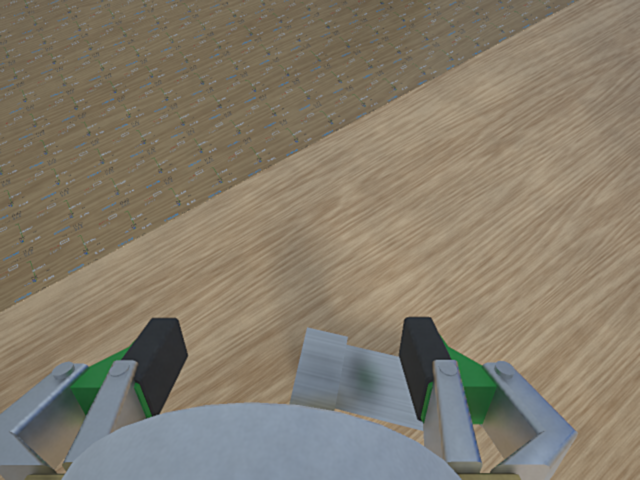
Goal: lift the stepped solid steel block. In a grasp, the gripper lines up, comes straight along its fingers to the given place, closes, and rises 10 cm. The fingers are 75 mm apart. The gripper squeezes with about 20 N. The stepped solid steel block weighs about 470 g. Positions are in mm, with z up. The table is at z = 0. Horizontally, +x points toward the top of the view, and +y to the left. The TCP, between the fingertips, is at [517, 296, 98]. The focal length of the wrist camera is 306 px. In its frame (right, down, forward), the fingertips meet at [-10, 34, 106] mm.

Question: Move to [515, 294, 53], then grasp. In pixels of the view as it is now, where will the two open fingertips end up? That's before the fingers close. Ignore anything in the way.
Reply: [226, 352] and [382, 351]

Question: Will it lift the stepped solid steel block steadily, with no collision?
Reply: Yes.

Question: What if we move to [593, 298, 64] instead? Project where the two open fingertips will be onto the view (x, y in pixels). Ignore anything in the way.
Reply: [229, 199] and [366, 199]

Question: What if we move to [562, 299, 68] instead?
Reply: [218, 249] and [368, 248]
